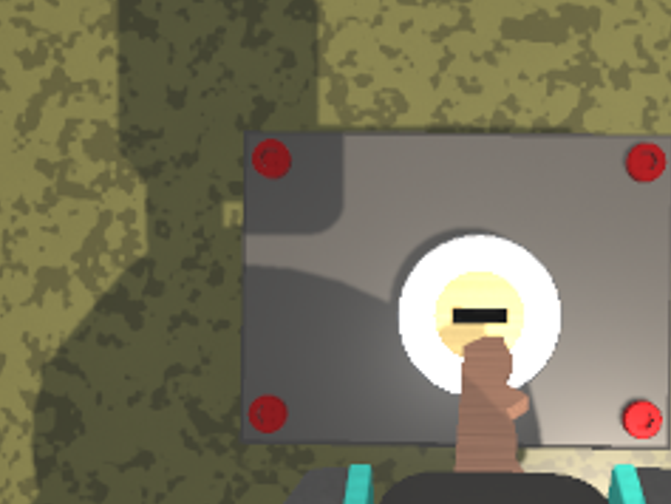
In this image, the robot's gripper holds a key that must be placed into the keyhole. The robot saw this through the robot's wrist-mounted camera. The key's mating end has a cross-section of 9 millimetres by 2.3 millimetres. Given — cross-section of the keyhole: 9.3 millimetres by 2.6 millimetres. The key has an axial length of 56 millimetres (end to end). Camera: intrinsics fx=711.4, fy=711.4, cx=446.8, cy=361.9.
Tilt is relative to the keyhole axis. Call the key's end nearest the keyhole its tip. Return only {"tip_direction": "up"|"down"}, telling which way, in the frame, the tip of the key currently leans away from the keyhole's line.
{"tip_direction": "up"}
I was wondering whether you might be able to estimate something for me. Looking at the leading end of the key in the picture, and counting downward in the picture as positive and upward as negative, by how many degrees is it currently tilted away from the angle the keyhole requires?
-32°
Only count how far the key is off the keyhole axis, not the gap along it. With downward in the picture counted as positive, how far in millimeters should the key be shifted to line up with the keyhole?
-4.6 mm
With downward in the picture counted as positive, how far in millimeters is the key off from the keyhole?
+4.6 mm
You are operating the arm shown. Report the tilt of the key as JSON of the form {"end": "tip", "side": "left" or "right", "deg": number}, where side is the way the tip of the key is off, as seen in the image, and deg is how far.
{"end": "tip", "side": "right", "deg": 2}
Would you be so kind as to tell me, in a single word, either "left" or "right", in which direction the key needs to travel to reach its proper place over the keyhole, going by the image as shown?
left
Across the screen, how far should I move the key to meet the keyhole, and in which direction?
1.9 mm to the left
